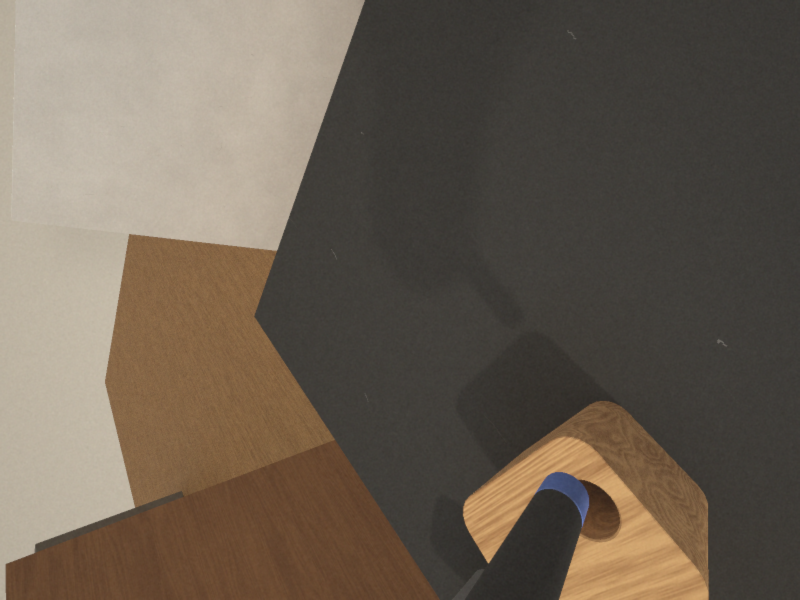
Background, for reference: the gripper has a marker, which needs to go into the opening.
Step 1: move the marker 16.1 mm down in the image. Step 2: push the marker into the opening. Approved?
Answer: Not yet. Swing the marker's rear end 6 degrees left and 4 degrees down in the image, pivoting on its leading end. Then make that move, and push it straight in.

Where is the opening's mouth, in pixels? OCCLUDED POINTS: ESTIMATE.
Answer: (586, 509)

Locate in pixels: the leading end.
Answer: (565, 493)

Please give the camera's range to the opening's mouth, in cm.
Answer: 15.5 cm

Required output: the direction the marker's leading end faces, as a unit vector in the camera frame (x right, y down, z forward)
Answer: [0.57, 0.06, 0.82]

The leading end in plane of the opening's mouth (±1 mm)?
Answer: no

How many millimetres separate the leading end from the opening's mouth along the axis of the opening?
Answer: 25.3 mm

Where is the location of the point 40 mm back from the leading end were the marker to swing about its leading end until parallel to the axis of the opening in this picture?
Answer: (505, 575)

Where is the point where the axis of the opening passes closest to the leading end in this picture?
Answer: (564, 549)

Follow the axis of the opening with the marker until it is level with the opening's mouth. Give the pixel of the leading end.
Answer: (587, 462)
